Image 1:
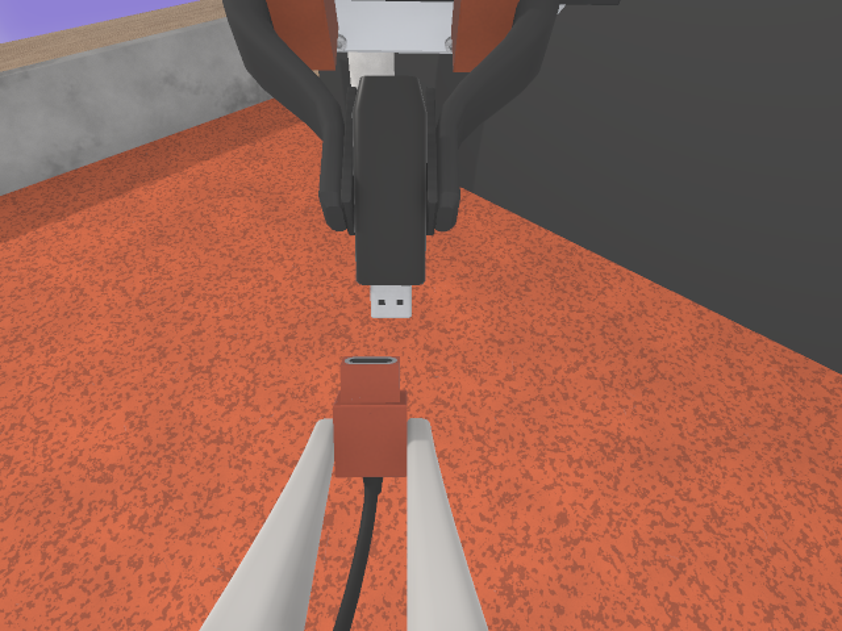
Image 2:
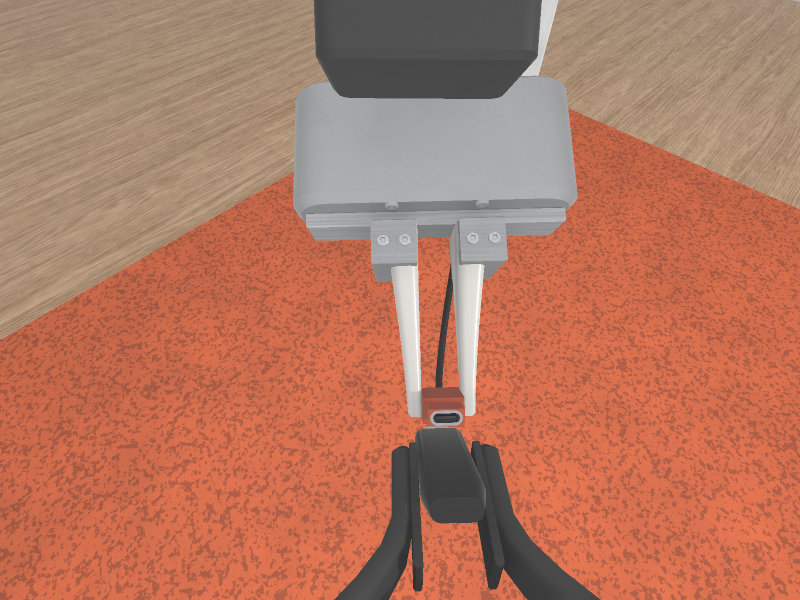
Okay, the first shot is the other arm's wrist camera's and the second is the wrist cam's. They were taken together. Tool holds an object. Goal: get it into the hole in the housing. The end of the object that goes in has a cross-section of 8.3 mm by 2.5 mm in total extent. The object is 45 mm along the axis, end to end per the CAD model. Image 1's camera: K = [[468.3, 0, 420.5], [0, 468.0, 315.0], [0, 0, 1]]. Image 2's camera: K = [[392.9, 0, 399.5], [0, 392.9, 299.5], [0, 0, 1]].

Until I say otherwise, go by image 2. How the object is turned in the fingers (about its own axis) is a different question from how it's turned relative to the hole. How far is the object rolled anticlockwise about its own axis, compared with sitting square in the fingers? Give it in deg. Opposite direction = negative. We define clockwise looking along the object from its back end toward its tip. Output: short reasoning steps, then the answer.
Across its tip, its midline runs from (423, 430) to (449, 429)
Square in the fingers, that would run from (423, 430) to (449, 429)
So it's rolled about 0°
Final answer: 0
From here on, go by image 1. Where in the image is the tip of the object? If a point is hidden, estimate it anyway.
(391, 317)
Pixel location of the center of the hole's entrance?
(370, 360)
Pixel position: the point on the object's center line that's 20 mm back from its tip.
(390, 217)
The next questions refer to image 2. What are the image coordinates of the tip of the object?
(436, 430)
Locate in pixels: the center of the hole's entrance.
(446, 418)
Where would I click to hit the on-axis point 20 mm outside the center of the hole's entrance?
(454, 440)
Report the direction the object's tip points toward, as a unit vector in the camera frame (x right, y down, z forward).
[0.00, -0.02, 1.00]
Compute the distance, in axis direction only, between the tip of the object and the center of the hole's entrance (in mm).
9.0 mm
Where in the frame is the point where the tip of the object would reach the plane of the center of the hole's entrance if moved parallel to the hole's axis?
(434, 420)
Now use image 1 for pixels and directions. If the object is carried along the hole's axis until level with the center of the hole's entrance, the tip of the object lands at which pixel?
(391, 359)
